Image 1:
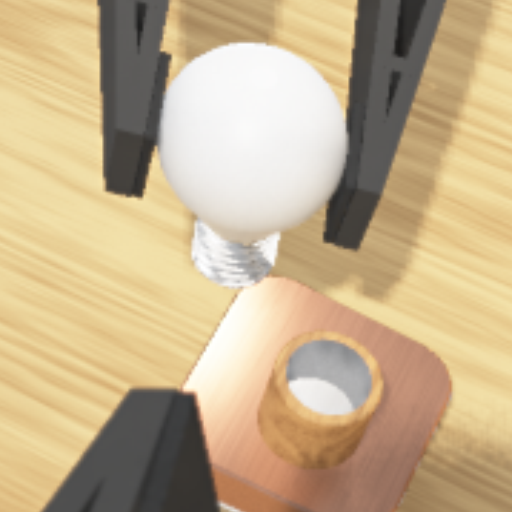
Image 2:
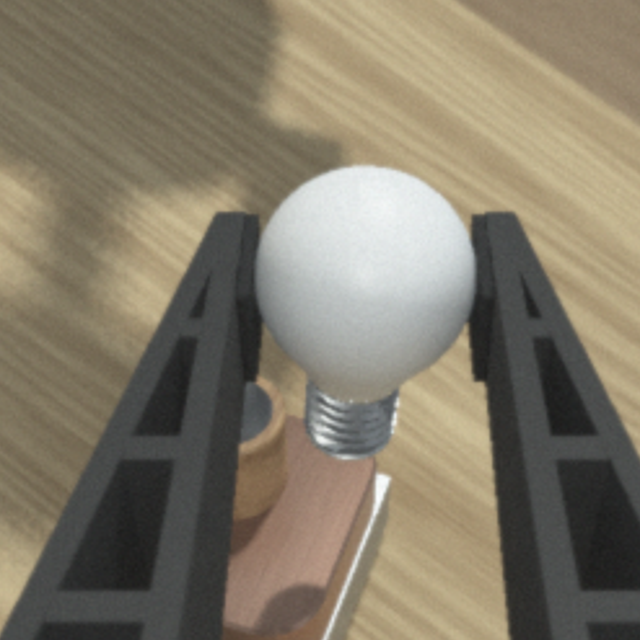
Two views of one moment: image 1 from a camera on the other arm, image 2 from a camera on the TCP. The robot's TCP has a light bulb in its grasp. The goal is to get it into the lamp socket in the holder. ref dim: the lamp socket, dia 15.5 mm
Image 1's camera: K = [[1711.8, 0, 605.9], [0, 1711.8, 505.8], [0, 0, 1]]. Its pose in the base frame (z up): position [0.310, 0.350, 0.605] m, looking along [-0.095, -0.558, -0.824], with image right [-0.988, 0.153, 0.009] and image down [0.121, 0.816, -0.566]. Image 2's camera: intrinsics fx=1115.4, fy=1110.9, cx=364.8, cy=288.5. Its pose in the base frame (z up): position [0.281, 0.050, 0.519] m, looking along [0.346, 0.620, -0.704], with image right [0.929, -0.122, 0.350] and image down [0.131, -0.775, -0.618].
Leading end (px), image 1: (233, 257)
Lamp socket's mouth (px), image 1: (329, 376)
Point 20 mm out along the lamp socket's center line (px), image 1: (354, 317)
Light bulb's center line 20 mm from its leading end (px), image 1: (245, 185)
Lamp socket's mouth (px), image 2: (227, 411)
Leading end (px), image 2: (348, 427)
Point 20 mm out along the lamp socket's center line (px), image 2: (218, 325)
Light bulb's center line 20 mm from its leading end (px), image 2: (358, 336)
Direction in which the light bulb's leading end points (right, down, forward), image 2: [-0.08, 0.73, 0.68]
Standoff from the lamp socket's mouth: 11 mm
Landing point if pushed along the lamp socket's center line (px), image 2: (348, 473)
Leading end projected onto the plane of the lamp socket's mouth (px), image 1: (222, 292)
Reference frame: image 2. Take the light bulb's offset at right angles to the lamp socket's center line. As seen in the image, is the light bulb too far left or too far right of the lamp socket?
Too far right
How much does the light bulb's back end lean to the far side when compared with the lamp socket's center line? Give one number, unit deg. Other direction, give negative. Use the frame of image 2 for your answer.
-1
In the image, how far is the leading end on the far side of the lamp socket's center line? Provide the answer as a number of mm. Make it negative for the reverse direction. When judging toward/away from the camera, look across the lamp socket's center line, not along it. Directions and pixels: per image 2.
-15
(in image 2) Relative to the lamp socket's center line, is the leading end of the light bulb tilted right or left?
Left
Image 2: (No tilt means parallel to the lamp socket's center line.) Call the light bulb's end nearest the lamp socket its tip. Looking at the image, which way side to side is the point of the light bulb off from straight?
Left
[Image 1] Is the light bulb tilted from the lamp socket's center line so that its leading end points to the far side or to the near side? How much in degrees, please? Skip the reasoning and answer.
0°
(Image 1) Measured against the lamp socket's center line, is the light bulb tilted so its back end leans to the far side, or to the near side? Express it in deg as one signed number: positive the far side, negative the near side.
0
